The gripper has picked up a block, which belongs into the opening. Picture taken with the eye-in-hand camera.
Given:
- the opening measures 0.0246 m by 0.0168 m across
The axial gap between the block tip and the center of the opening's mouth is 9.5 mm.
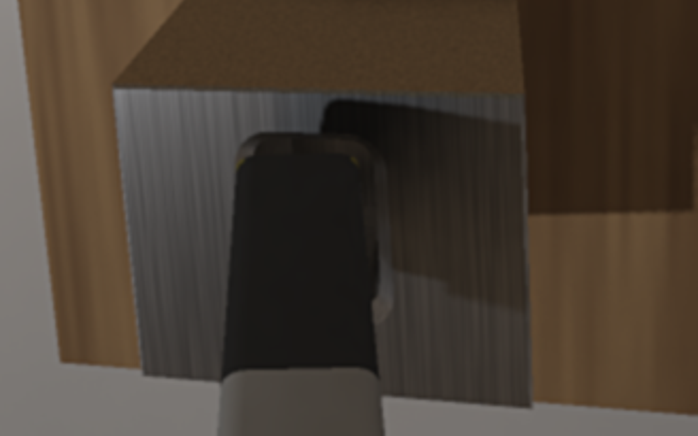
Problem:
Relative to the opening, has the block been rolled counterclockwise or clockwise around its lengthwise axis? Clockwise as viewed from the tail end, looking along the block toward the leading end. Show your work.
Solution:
Across its leading end, its midline runs from (242, 226) to (353, 223)
Matched to the opening, that would run from (242, 229) to (353, 220)
So it's rolled about 4° clockwise
Final answer: clockwise

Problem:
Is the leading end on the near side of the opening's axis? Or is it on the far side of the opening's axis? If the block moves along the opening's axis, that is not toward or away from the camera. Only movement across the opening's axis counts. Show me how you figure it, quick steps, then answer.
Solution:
Leading end at (298, 224), opening at (314, 230)
Gap along the axis ≈ 9.5 mm
Pushed straight in, it lands at (311, 182)
Its miss has a component of 44.3 px to the near side
Scale that way ≈ 6.63 px/mm
Offset = 44.3 / 6.63 = 6.7 mm
Final answer: near side

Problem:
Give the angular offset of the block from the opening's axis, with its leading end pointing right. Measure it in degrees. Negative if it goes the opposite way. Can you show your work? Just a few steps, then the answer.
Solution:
Leading end at (298, 224)
20 mm back along its center line: (300, 370)
If it were straight, that would be at (261, 338)
The difference has a component of 46.9 px right
At about 9.7 px/mm, that's 46.9 / 9.7 = 4.8 mm
Its tail end leans asin(4.8 / 20) = 14° that way, so its leading end points left
Final answer: -14

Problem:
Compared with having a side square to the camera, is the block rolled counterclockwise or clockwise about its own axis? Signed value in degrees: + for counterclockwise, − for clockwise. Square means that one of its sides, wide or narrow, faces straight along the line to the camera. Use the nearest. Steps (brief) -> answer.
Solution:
Across its leading end, its midline runs from (242, 226) to (353, 223)
Square to the camera, that would run from (242, 226) to (353, 223)
So it's rolled about 0°
Final answer: 0

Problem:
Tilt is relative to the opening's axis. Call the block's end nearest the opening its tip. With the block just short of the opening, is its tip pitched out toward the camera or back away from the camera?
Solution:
Out toward the camera

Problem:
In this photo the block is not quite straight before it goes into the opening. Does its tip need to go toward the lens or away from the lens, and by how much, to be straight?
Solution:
Away from the lens, 8°
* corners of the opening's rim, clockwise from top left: (247, 144), (370, 148), (380, 316), (260, 308)
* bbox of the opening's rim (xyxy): [247, 144, 380, 316]
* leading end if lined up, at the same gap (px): (300, 276)
